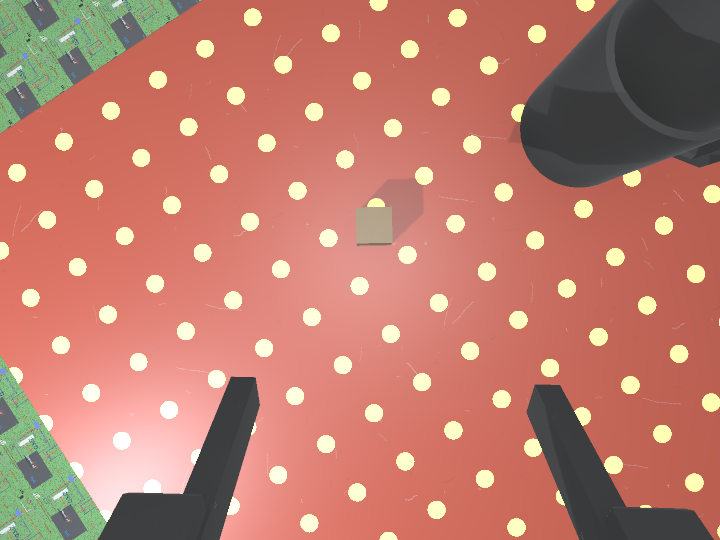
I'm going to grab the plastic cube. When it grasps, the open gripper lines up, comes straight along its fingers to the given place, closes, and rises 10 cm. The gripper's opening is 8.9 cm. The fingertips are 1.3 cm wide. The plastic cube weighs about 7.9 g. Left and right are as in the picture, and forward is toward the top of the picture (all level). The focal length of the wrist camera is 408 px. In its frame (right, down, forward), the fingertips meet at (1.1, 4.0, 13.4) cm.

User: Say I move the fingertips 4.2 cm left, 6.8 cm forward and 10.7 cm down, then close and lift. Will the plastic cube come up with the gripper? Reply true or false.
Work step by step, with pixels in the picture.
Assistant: Open fingertips: (235, 222) and (385, 225)
Their height above the table: 1.3 cm
Way in: a finger hits the plastic cube at (387, 242).
Answer: false
